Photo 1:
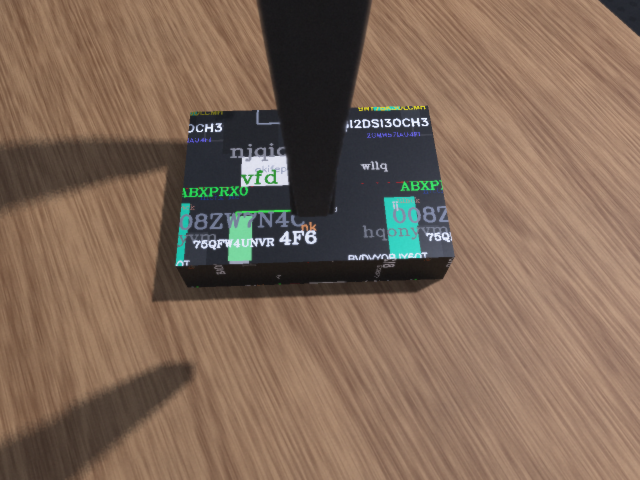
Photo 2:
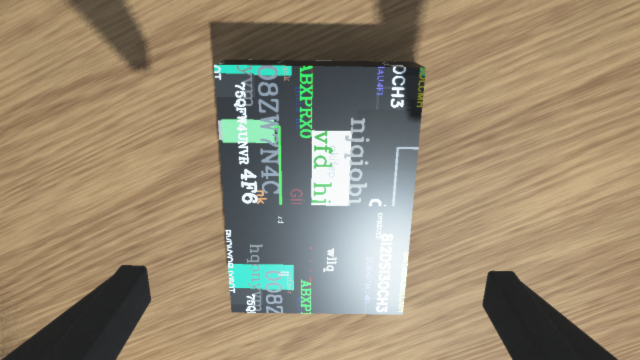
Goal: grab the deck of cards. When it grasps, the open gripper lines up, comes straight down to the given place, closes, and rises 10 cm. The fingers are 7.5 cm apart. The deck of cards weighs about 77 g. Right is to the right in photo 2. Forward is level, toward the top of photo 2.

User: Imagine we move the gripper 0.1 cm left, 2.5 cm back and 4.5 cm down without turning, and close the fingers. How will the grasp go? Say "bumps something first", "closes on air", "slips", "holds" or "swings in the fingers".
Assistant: closes on air

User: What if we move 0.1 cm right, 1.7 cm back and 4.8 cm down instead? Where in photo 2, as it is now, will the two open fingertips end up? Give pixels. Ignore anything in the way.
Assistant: (210, 244) and (430, 247)

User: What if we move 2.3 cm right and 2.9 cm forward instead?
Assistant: (242, 160) and (615, 166)

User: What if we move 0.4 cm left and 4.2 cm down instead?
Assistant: (185, 206) and (424, 210)

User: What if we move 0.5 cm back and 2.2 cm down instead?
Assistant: (182, 252) and (455, 256)

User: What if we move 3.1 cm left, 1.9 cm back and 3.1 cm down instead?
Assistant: (93, 277) and (338, 281)
